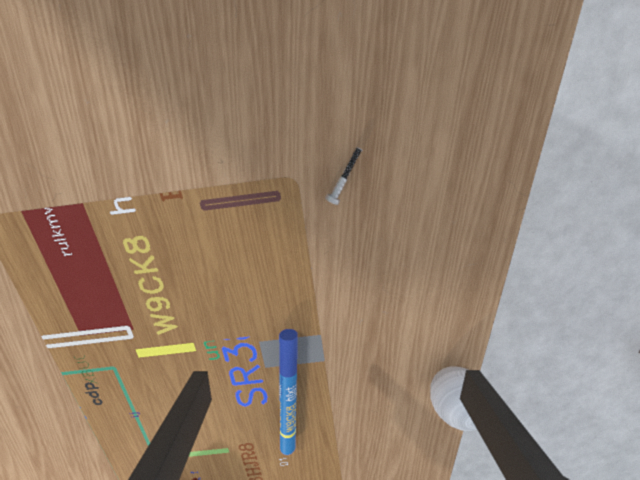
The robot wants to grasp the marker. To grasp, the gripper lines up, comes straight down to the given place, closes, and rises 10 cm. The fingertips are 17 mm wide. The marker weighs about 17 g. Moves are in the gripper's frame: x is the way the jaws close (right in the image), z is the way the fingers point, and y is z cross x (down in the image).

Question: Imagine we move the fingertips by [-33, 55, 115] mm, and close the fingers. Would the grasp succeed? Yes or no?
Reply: Yes

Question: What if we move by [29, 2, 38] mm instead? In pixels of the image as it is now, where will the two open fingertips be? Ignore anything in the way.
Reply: [285, 332] and [478, 332]

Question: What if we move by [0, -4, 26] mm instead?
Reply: [227, 338] and [438, 338]
